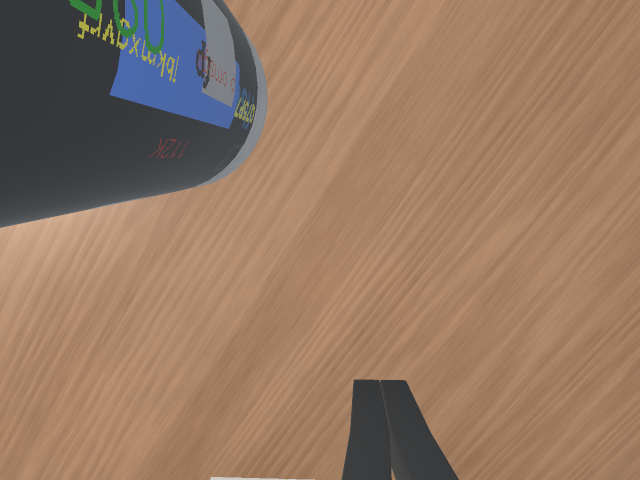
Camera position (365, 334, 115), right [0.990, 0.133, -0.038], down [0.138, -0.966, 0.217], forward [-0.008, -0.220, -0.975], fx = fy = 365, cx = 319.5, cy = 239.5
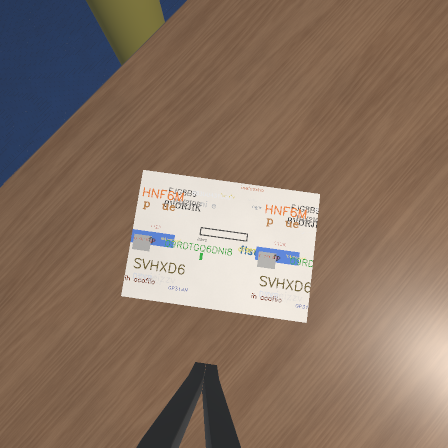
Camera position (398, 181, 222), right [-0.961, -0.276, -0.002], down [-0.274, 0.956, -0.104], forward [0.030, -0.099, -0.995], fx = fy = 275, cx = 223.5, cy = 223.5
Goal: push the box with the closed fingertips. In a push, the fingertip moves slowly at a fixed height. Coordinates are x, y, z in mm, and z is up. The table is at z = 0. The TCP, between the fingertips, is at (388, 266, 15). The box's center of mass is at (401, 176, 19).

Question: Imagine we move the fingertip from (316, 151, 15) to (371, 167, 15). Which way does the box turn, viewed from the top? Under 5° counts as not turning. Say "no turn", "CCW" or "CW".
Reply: no turn
